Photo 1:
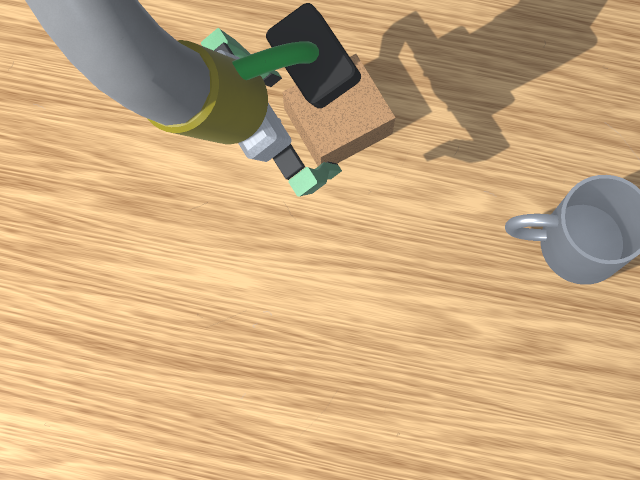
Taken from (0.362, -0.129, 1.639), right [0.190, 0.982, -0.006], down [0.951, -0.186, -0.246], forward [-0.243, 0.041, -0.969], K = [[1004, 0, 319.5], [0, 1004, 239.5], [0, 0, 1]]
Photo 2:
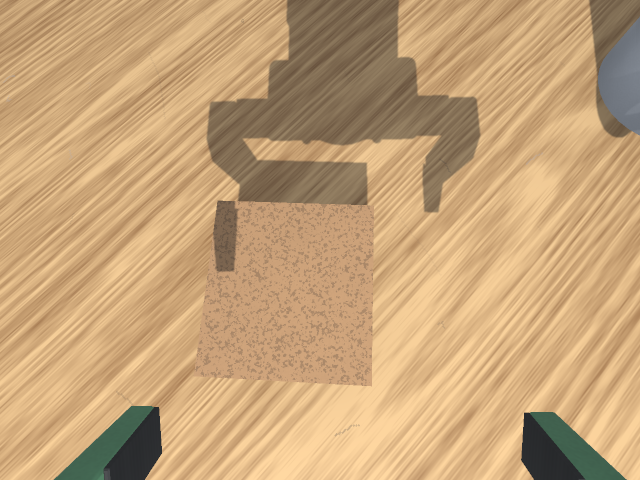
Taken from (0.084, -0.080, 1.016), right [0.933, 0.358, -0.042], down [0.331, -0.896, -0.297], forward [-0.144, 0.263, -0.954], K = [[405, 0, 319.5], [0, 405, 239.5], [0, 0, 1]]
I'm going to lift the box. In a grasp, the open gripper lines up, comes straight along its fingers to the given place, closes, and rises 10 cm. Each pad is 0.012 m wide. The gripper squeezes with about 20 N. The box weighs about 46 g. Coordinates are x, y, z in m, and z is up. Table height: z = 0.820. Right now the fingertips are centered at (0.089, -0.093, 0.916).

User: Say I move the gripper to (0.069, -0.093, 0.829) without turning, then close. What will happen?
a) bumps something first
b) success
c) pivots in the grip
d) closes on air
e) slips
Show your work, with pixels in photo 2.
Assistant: Open fingertips: (203, 381) and (388, 383)
Their height above the table: 0.009 m
Way in: clear.
The fingers overlap it by 0.012 m from their tips.
Width at the pads: 0.065 m
Once gripped, the pads press on it head-on.
Weight: about 46 g
Center of mass: (293, 294)
The pads can hold that.
Answer: b
